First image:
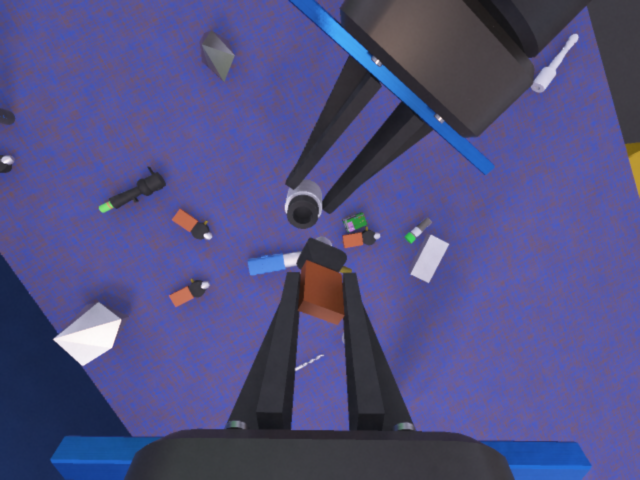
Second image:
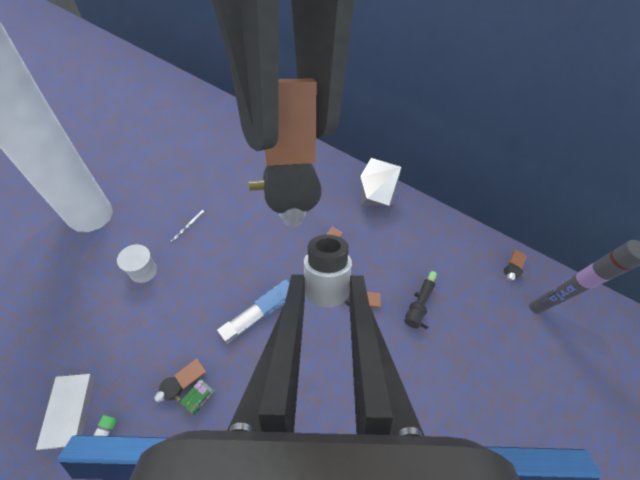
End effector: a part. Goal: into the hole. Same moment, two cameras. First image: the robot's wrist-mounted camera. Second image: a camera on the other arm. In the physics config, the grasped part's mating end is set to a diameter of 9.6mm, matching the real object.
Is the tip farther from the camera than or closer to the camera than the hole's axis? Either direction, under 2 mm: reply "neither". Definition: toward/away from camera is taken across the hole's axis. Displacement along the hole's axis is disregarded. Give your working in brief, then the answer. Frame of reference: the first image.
The first image: tip at [321, 241], hole at [302, 215]
The second image: tip at [293, 222], hole at [328, 245]
Let g be the gap along the axis, d the offset away from the first image's camera, and s the offset to the right in the first image
s ≈ 10.0 mm
In the first image it looks 11.5 mm out along the axis: 0.47 g + 0.88 d - 0.06 s = 11.5
In the second image it looks 8.1 mm out along the axis: 0.81 g + 0.48 d - 0.33 s = 8.1
Solving: g = 8.7 mm, d = 9.1 mm
=> farther
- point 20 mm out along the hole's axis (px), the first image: [300, 236]
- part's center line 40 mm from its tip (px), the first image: [321, 297]
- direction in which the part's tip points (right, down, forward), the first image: [0.01, -0.53, 0.85]
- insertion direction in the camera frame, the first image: [0.01, -0.53, 0.85]
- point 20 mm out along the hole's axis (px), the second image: [329, 198]
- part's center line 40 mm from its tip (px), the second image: [288, 111]
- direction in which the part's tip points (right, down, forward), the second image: [-0.01, 0.82, 0.57]
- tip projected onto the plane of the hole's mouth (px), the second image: [293, 241]
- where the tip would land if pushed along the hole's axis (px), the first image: [321, 232]
